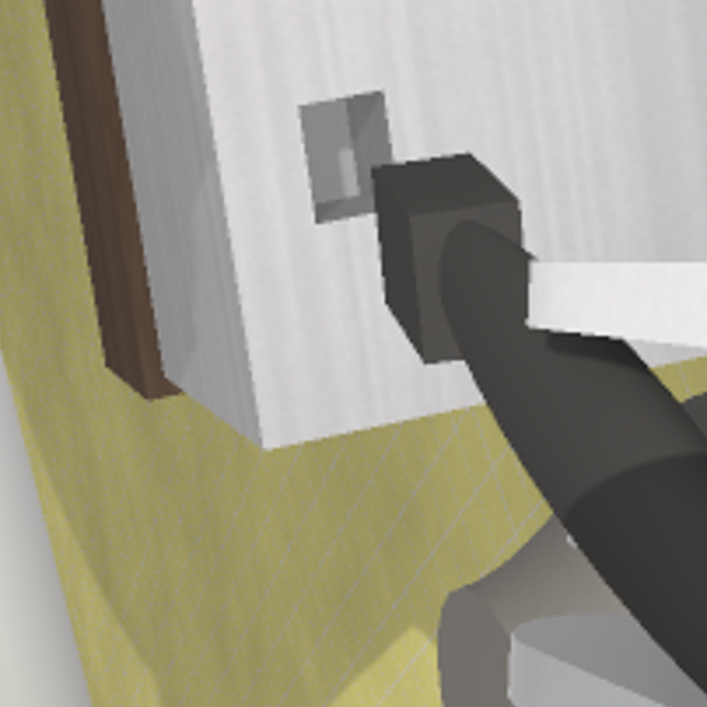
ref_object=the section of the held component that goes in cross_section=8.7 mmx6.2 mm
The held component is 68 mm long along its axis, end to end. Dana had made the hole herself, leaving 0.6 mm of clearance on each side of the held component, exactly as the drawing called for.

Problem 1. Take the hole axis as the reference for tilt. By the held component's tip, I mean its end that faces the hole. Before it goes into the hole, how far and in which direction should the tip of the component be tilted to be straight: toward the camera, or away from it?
7° toward the camera

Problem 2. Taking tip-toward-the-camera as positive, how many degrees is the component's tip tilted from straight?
-7 degrees

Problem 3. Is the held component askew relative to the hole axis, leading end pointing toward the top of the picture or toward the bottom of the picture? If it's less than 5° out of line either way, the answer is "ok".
Up

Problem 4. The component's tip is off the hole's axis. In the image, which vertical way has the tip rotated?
Up

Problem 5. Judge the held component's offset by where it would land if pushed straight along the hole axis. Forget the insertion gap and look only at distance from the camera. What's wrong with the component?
Too close to the camera.

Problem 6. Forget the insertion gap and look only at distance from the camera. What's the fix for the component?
Move it away from the camera.
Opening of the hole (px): [349, 157]
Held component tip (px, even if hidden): [426, 226]
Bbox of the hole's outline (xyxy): [298, 89, 400, 224]
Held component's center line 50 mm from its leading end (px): [648, 501]
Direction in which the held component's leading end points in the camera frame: [-0.02, -0.28, 0.96]
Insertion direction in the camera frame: [-0.18, -0.16, 0.97]
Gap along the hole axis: 47.4 mm
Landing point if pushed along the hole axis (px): [230, 164]
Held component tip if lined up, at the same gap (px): [581, 216]
